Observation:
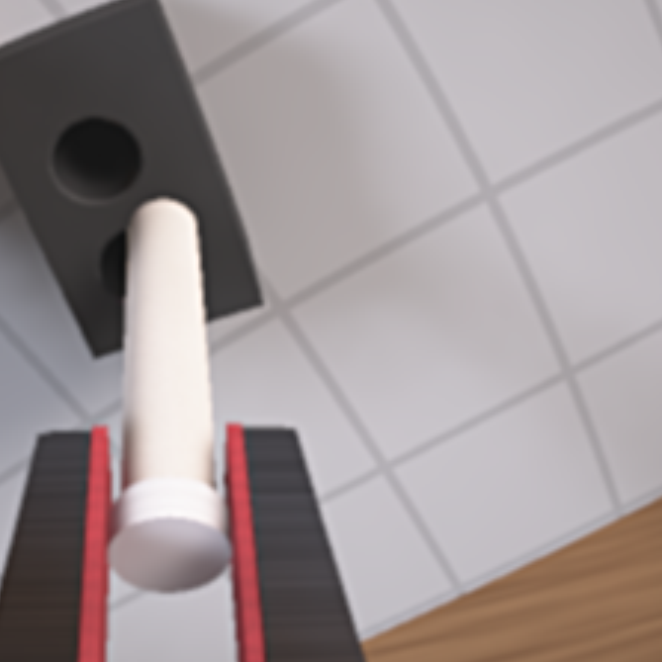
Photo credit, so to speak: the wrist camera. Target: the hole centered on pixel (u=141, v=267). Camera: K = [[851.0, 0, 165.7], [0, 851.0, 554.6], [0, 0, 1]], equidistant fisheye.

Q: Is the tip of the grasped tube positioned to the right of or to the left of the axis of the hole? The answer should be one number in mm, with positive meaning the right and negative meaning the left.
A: 3.5
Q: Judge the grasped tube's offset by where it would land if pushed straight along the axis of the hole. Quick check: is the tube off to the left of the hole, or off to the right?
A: It's off to the right.
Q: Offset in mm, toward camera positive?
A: 8.6 mm
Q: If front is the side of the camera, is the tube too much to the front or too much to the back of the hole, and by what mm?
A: Too much to the front, 8.6 mm.
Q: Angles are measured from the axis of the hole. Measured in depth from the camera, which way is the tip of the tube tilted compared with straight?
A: Toward the camera
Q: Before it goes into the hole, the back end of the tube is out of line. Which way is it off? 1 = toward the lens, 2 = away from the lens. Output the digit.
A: 2
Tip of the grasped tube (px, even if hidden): [162, 226]
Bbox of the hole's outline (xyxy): [99, 228, 183, 304]
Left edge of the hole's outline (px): [99, 266]
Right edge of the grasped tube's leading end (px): [192, 227]
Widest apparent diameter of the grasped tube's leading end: 59 px
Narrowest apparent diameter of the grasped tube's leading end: 50 px
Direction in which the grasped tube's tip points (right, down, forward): [-0.01, -0.78, 0.63]
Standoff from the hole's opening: 2.1 mm
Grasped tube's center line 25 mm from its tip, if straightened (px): [162, 285]
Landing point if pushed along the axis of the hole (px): [162, 222]
